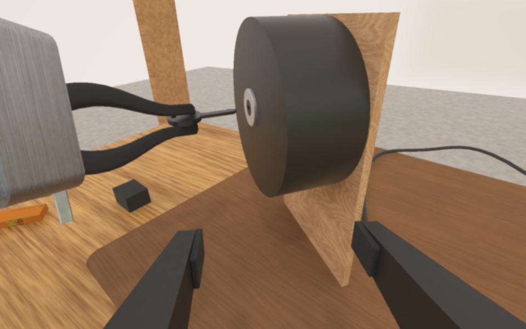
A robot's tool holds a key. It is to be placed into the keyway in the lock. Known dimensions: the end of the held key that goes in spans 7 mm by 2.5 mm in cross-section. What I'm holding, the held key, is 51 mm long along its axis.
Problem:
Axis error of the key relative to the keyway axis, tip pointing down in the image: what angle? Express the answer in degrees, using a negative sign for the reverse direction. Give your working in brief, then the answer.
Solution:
Tip at (236, 110)
50 mm back along its center line: (168, 120)
If it were straight, that would be at (168, 118)
The difference has a component of 1.3 px down in the image
At about 1.43 px/mm, that's 1.3 / 1.43 = 0.9 mm
Its rear end leans asin(0.9 / 50) = 1° that way, so its tip points up in the image
Answer: -1

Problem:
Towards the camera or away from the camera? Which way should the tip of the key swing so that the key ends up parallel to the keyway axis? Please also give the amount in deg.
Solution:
towards, 2°
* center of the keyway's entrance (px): (248, 107)
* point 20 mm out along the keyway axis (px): (223, 110)
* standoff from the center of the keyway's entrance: 11.1 mm
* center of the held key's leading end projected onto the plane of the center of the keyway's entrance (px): (249, 109)
